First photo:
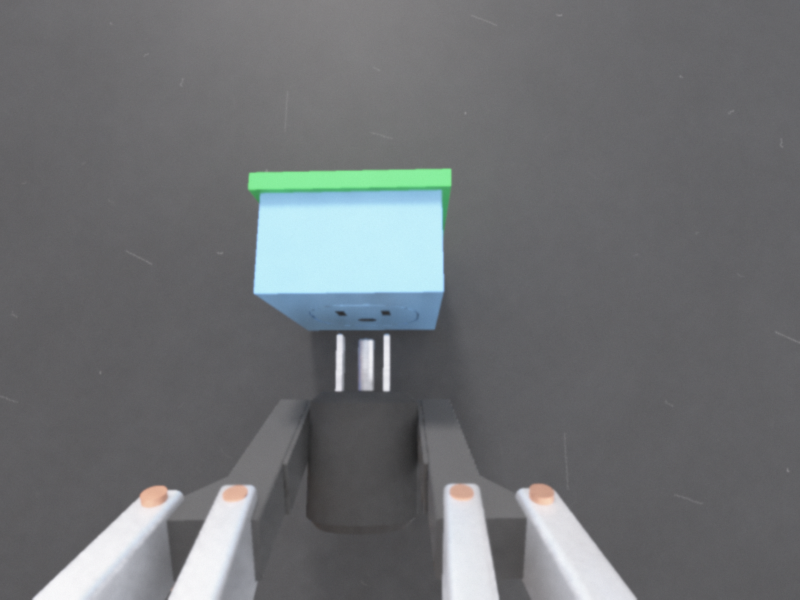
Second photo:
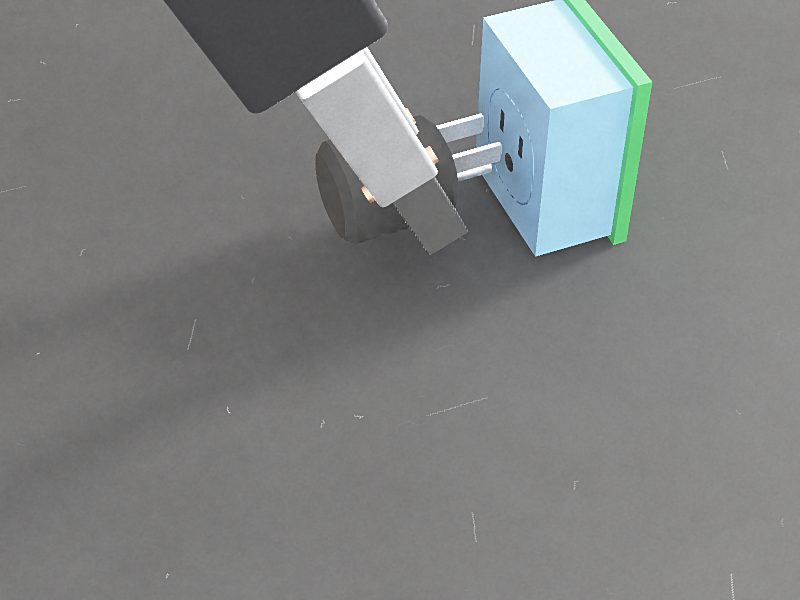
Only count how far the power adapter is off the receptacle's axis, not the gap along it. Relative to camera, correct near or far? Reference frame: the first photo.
Far
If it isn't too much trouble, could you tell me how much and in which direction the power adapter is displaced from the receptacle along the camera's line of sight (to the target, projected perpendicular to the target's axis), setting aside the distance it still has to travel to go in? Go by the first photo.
1.3 mm toward the camera
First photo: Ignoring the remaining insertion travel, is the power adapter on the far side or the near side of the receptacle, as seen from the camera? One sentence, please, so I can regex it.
It is on the near side.
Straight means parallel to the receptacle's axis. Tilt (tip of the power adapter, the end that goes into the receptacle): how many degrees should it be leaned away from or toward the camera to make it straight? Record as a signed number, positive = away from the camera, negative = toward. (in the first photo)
2°
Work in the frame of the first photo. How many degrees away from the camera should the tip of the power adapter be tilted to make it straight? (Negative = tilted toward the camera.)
2°
